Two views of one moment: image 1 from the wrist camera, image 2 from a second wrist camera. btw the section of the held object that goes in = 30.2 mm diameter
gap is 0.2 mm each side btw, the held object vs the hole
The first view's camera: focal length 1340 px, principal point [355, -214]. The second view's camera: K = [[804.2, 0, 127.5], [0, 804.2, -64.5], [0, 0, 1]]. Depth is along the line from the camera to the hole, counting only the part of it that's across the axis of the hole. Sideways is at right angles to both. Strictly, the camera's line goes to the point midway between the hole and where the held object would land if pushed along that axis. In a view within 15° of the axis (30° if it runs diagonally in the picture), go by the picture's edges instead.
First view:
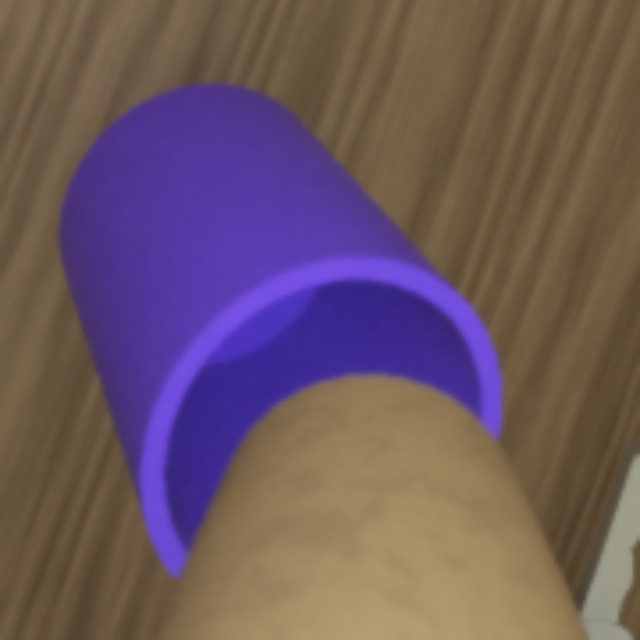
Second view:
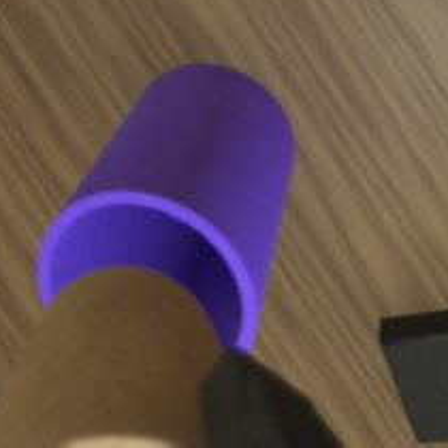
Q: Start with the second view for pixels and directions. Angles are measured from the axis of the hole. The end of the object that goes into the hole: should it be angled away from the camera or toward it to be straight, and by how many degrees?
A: Toward the camera, 19°
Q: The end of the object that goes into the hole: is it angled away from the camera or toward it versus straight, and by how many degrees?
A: Away from the camera, 19°
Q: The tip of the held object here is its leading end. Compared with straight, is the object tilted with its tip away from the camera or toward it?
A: It's tilted with its tip away from the camera.
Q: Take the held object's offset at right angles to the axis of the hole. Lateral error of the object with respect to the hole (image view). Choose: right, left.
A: Right
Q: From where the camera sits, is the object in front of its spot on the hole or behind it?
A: in front
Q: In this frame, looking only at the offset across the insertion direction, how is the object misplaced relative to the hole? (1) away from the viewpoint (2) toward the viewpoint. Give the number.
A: 2
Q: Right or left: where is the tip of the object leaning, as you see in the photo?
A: left
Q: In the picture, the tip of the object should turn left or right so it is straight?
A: right
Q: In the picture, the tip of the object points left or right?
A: left
